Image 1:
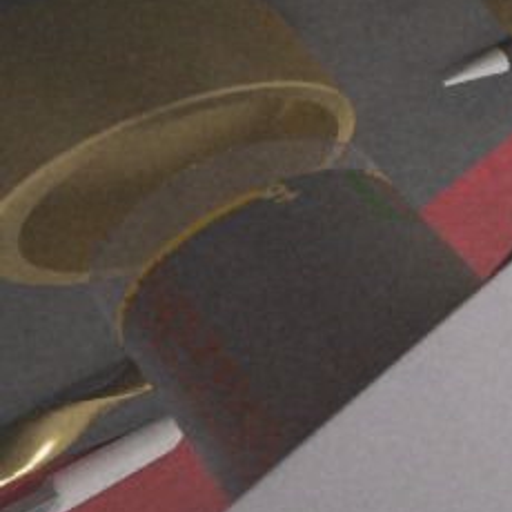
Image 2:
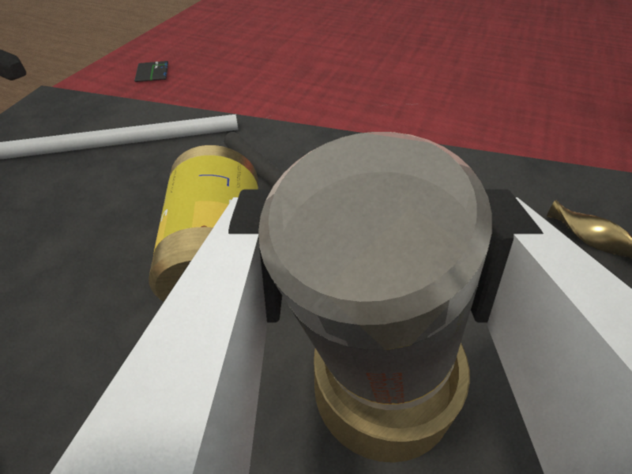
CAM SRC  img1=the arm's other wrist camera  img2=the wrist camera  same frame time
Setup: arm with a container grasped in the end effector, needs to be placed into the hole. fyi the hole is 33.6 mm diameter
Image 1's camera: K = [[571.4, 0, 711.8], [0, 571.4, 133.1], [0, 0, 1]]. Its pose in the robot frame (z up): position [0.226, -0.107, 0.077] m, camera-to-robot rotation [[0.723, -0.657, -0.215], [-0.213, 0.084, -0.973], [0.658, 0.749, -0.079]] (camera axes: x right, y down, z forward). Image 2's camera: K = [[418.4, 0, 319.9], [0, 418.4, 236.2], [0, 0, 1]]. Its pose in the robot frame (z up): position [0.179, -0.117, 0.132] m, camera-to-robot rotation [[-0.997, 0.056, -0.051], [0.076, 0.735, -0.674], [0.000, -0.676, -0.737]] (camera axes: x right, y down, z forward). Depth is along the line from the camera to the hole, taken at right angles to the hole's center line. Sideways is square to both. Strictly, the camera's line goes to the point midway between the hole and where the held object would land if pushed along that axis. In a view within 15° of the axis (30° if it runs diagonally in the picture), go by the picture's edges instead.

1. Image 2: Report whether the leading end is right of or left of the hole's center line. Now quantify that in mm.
left, 1.4 mm
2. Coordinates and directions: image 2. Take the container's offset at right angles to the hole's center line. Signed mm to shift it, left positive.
-1.4 mm
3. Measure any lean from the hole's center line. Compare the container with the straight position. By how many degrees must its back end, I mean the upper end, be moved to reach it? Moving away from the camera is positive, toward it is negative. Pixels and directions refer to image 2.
+12.9°
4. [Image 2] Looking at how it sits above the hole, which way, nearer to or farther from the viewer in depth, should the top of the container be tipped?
Away from the viewer
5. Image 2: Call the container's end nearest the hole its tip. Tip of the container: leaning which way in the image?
Right
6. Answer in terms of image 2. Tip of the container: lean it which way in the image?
Left
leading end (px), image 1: [248, 220]
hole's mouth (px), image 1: [206, 184]
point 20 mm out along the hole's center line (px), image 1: [298, 303]
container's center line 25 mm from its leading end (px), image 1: [360, 358]
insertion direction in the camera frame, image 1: [-0.66, -0.75, 0.08]
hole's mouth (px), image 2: [390, 358]
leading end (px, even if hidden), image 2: [388, 343]
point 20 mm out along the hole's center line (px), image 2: [402, 316]
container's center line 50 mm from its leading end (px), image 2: [371, 231]
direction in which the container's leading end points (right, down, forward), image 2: [0.18, 0.53, 0.83]
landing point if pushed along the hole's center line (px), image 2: [385, 357]
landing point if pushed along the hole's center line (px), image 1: [214, 177]
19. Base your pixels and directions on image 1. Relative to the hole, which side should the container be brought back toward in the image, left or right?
Left
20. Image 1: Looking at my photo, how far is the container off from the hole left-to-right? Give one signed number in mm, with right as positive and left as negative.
+1.1 mm
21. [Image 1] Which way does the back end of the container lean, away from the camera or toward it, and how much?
Toward the camera, 14.5 degrees.
